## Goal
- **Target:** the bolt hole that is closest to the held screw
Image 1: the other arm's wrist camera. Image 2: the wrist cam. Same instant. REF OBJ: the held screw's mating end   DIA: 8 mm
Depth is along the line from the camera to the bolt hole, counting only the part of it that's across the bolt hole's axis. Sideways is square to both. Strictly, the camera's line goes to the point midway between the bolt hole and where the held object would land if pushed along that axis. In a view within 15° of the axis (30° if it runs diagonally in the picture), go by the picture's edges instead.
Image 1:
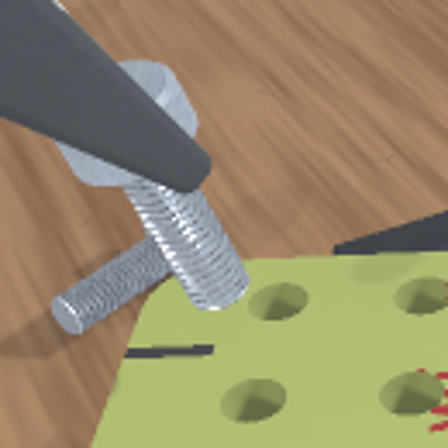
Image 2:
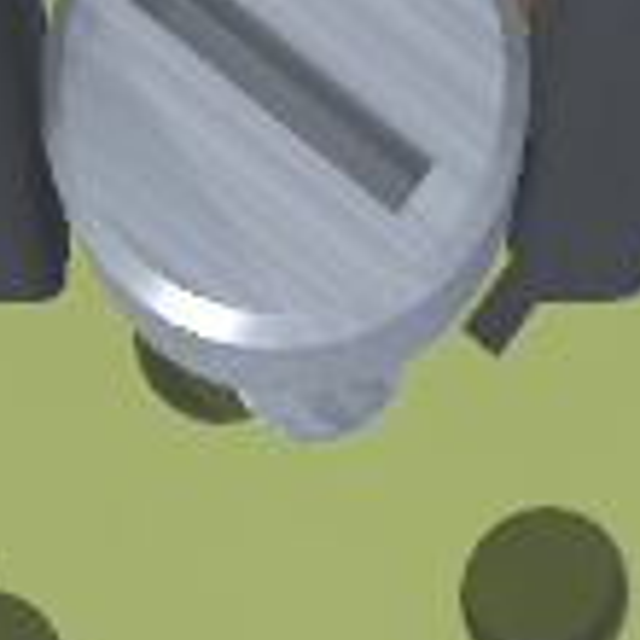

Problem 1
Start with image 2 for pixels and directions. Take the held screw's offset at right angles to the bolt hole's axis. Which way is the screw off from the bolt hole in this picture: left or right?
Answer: right

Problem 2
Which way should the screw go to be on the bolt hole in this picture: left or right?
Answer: left

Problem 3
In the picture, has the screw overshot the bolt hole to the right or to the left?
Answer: It has overshot to the right.

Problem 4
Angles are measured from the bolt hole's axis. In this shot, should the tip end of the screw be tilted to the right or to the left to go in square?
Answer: It should be tilted to the right.

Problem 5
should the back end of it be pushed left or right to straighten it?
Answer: left

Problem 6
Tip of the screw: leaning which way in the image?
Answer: Left

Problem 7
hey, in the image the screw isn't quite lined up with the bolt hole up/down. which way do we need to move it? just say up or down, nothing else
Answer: up

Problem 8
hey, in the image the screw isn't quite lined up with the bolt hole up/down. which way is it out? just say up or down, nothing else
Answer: down

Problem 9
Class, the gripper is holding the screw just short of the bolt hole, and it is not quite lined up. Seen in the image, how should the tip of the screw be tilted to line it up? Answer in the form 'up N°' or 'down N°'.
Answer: up 13.0°

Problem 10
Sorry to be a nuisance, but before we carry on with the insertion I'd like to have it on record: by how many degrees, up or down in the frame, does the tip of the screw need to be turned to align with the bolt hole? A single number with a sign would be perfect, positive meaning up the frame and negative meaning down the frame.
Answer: +13.0°

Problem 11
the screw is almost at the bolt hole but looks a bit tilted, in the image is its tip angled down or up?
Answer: its tip is angled down.
